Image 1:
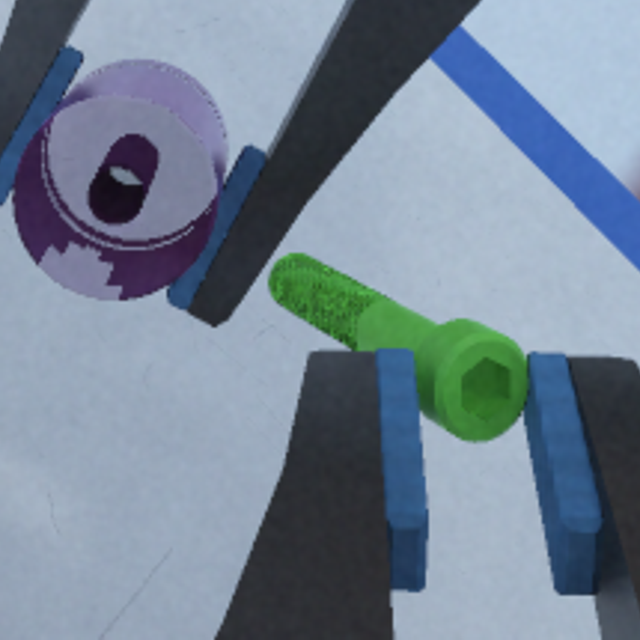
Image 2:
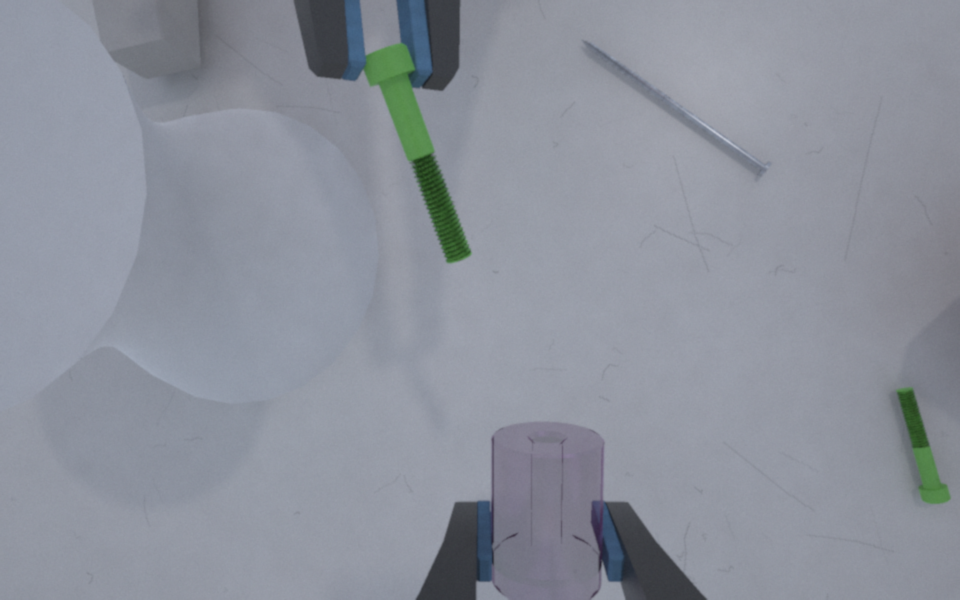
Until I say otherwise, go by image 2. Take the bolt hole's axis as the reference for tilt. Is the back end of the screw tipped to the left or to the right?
left
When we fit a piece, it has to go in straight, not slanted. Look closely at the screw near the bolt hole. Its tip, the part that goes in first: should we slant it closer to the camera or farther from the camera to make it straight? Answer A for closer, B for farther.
A
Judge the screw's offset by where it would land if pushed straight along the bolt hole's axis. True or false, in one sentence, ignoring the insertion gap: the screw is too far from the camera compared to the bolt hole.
False, it is not too far from the camera.
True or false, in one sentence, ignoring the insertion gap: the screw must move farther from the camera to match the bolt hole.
True, it must move farther from the camera.
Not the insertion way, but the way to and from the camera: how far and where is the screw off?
8 mm too close to the camera
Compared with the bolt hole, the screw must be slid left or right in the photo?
Right
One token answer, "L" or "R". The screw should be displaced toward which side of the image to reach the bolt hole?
R
